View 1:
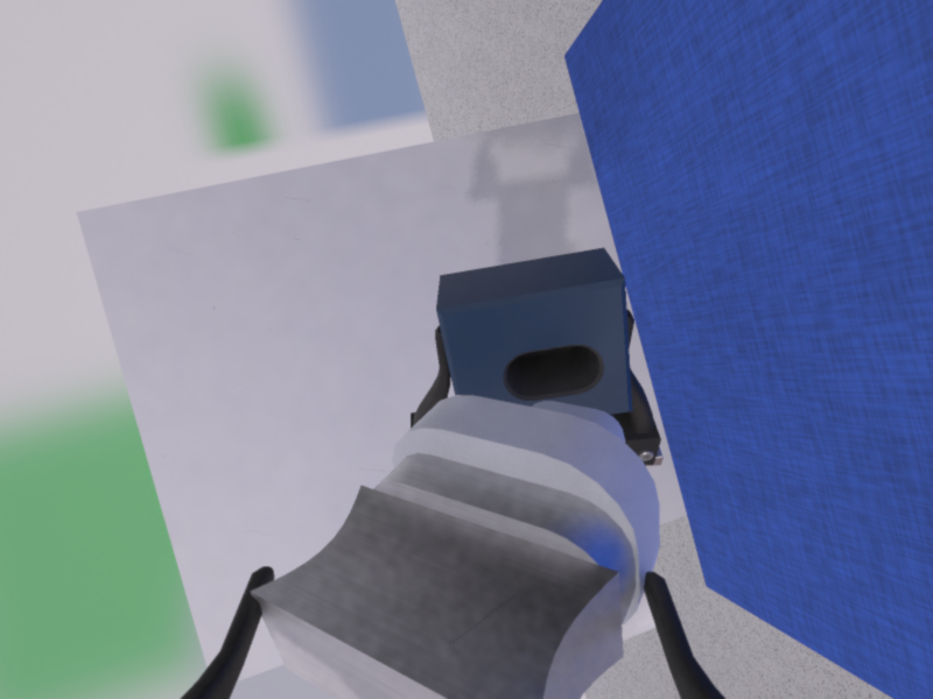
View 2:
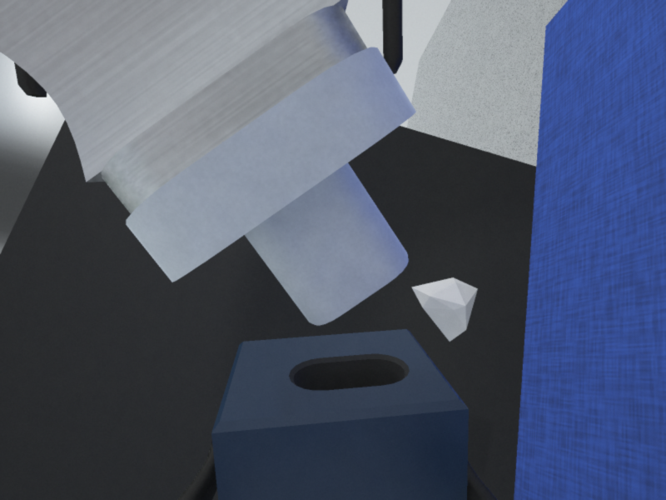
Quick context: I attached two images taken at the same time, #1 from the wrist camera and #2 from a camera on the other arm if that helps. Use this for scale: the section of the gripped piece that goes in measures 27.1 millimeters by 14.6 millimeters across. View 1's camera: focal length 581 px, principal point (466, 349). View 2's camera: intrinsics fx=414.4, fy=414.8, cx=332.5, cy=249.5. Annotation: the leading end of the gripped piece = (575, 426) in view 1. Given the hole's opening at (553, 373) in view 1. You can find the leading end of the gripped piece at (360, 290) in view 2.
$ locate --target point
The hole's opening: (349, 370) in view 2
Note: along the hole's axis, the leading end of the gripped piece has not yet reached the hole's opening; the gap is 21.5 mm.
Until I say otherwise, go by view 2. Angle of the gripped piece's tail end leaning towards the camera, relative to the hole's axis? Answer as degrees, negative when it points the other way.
4

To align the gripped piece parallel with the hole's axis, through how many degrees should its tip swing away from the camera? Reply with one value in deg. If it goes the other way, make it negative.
-4
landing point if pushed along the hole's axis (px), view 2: (362, 378)

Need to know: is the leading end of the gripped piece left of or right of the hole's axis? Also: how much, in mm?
right, 3.2 mm

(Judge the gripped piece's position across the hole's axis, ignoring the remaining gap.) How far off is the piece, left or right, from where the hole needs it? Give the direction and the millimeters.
3.2 mm right
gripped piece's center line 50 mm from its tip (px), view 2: (225, 97)
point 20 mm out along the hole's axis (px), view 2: (346, 292)

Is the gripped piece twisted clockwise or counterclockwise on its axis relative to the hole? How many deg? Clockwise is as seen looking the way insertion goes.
clockwise, 1 deg
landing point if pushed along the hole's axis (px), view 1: (563, 384)

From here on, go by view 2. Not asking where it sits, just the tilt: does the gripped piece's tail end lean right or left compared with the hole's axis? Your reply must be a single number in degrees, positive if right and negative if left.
-32

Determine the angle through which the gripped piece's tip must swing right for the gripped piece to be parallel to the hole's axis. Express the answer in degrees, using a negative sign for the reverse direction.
-32

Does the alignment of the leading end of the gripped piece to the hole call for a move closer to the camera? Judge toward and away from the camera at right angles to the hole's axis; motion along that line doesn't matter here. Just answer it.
no

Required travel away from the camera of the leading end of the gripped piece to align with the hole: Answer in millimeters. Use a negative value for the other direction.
4.1
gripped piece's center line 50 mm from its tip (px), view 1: (479, 565)
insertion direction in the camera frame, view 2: [0.04, 0.98, 0.18]

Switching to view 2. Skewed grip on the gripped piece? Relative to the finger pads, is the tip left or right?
right
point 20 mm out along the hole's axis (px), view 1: (563, 411)

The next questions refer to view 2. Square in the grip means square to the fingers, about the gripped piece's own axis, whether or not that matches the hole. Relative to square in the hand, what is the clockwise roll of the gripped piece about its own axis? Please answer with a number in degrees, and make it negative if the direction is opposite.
-12
